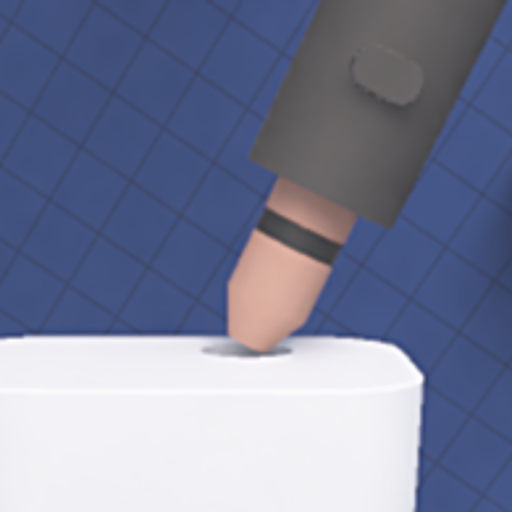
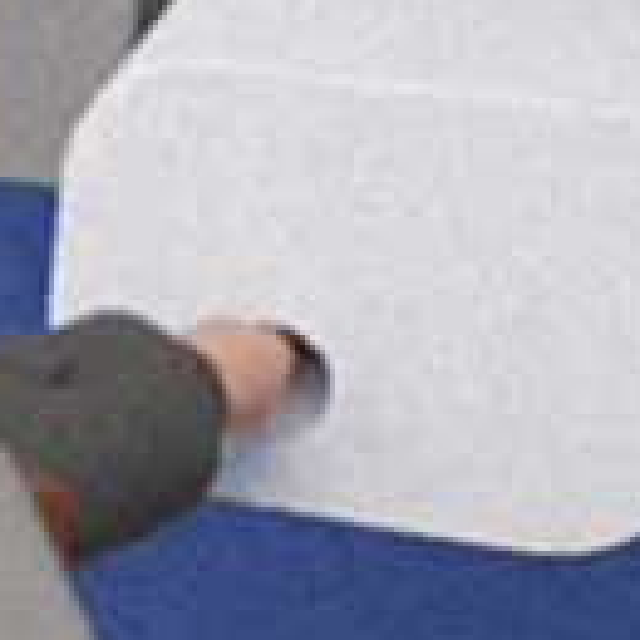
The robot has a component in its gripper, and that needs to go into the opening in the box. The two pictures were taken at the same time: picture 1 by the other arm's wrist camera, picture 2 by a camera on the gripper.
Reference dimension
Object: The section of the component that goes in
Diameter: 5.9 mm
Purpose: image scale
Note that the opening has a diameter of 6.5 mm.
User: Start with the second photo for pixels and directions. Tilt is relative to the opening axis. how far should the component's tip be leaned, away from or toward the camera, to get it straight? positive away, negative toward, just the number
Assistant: +8°
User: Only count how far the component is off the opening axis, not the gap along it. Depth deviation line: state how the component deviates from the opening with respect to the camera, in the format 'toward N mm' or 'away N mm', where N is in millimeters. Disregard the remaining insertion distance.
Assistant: toward 1.7 mm
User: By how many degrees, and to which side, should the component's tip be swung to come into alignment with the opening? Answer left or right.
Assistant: 24 degrees, left
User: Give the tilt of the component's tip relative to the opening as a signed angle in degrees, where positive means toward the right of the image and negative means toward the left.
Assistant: +24°
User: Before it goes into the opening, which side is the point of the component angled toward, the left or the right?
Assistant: It's angled toward the right.
